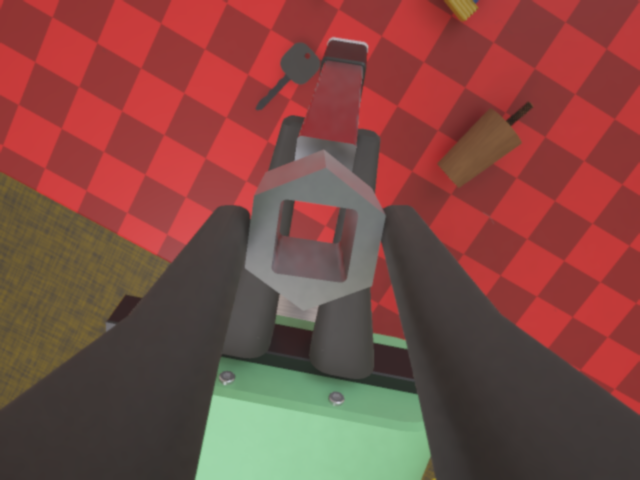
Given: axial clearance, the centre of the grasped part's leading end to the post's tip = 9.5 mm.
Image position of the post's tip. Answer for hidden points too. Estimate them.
(323, 167)
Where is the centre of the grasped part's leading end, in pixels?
(314, 209)
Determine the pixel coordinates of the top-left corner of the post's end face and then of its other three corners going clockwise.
(297, 135), (356, 144), (347, 197), (291, 188)
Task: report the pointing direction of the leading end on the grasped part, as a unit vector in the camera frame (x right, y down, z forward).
[-0.01, -0.29, 0.96]
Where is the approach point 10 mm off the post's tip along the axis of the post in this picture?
(319, 187)
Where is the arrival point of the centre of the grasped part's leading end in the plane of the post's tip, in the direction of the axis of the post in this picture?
(318, 190)
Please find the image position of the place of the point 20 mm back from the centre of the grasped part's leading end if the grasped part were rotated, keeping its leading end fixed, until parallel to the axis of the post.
(303, 262)
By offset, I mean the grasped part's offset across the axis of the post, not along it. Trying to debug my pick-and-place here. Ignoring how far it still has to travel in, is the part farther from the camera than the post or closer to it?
Farther
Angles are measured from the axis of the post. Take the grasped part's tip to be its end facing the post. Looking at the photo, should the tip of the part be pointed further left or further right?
It should be pointed further right.
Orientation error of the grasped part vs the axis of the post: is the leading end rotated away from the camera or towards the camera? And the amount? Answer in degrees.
Away, 14.9 degrees
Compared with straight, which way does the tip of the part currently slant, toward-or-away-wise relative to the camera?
Away from the camera
